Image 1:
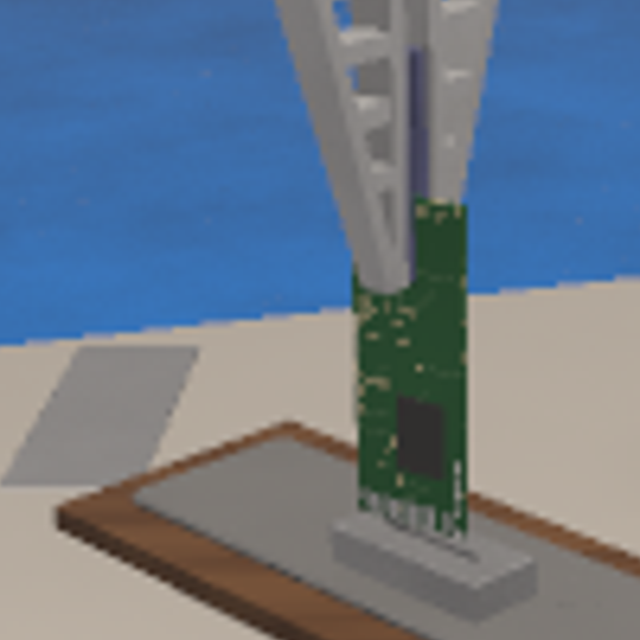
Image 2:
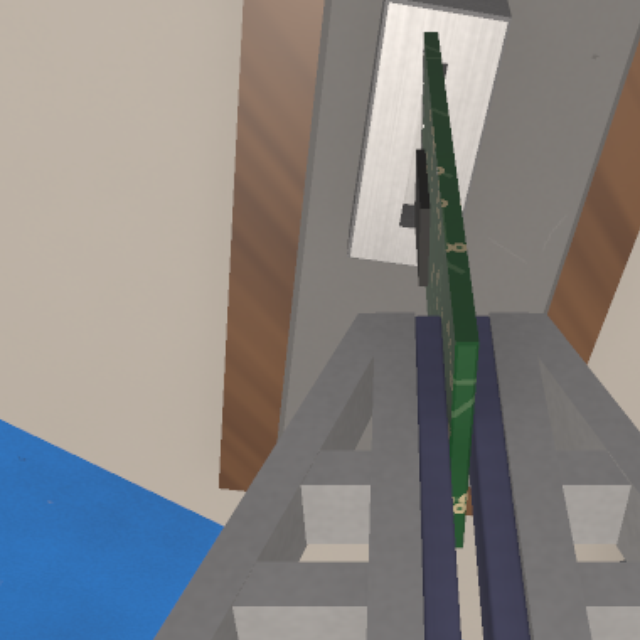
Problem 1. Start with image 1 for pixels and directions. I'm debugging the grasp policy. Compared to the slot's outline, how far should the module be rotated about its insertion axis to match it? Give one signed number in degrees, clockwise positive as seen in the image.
9.1°
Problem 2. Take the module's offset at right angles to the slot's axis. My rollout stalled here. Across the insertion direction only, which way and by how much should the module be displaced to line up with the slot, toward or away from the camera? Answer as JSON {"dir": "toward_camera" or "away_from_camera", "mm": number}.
{"dir": "toward_camera", "mm": 3}
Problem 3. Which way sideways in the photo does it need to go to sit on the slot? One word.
right
